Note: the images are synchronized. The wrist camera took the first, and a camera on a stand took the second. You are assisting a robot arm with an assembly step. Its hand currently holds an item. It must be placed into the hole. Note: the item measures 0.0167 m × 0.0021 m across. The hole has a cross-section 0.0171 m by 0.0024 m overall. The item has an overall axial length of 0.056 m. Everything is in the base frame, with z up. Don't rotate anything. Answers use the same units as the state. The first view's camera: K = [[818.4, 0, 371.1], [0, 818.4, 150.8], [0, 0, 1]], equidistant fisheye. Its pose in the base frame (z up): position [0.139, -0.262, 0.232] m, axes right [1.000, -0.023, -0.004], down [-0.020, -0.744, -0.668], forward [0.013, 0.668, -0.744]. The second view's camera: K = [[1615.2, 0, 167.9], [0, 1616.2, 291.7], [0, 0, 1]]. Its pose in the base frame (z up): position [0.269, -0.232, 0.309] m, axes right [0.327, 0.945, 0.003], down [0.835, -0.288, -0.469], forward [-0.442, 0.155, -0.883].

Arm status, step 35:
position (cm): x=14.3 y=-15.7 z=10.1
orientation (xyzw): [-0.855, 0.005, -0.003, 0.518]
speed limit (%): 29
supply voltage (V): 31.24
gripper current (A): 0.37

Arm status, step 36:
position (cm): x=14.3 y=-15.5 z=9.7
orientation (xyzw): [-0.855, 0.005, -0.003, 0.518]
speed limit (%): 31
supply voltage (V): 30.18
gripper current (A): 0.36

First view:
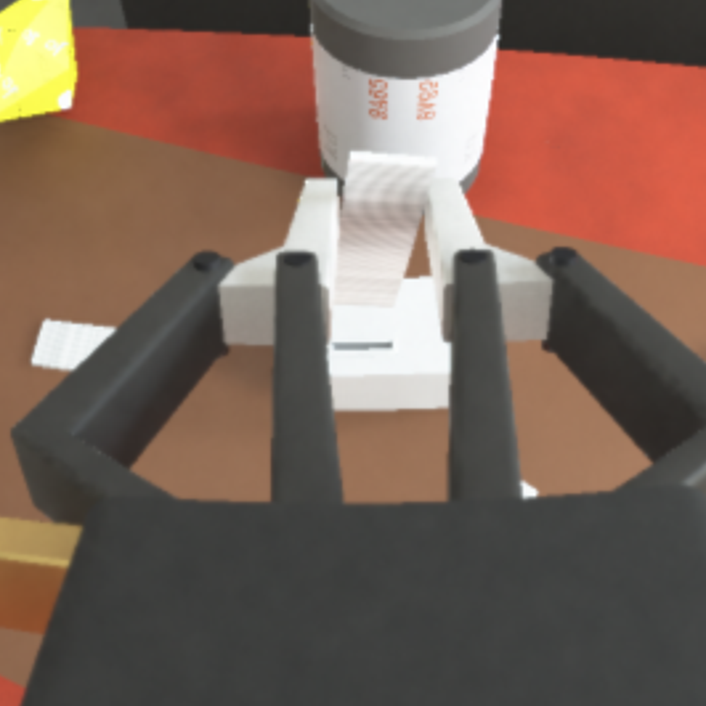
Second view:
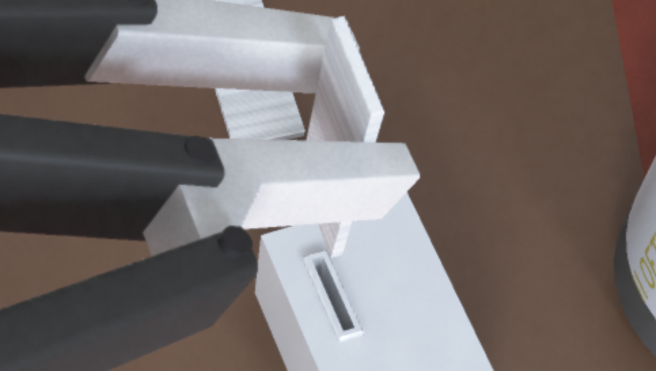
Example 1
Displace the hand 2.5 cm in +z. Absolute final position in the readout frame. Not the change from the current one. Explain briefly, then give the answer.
Now at x=14.3 y=-15.5 z=9.7
Move by x=0.0 y=0.0 z=2.5
x: 14.3 + 0.0 = 14.3
y: -15.5 + 0.0 = -15.5
z: 9.7 + 2.5 = 12.2
=> x=14.3 y=-15.5 z=12.2
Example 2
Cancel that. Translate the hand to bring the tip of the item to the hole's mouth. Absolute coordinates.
x=14.3 y=-14.9 z=6.4
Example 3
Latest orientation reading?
[-0.855, 0.005, -0.003, 0.518]
